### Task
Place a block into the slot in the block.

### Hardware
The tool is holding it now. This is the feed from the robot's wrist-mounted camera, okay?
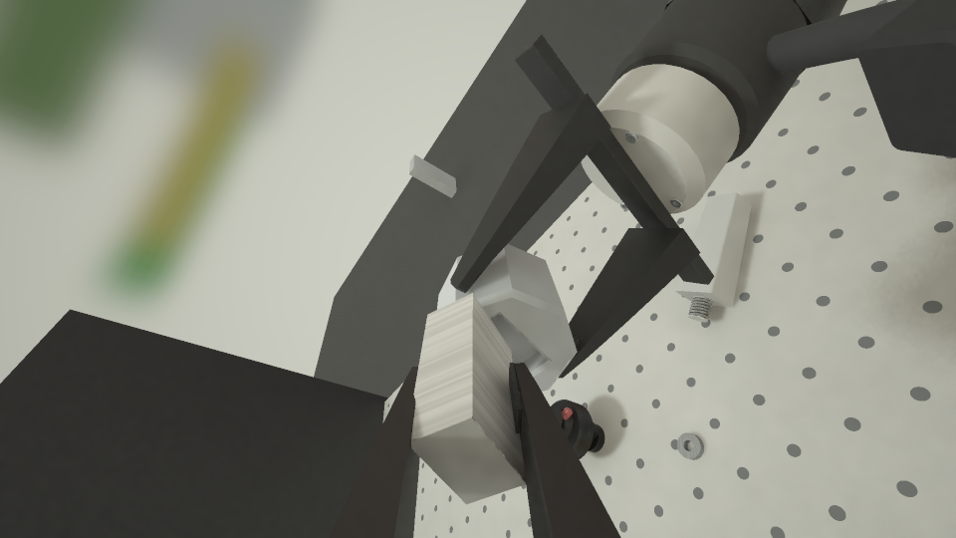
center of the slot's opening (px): (505, 354)
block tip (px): (470, 332)
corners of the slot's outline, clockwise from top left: (459, 345), (498, 316), (548, 362), (510, 388)
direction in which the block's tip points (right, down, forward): [-0.01, -0.49, 0.87]
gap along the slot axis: 1.5 mm
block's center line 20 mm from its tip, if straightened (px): (471, 374)
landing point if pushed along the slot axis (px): (470, 329)
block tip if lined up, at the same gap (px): (505, 357)
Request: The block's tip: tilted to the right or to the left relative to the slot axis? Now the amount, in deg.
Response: 0.9° right
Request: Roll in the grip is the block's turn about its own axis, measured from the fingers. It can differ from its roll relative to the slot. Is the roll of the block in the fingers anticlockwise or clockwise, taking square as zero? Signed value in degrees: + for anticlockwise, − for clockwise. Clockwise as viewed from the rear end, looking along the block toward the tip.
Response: 28.6
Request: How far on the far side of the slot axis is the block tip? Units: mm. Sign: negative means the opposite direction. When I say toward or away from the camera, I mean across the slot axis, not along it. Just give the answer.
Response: -11.9
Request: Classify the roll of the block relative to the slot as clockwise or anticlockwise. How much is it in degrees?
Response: 13.0° clockwise
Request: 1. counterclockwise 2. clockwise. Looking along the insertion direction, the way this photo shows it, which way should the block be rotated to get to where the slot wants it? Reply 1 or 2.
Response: 1
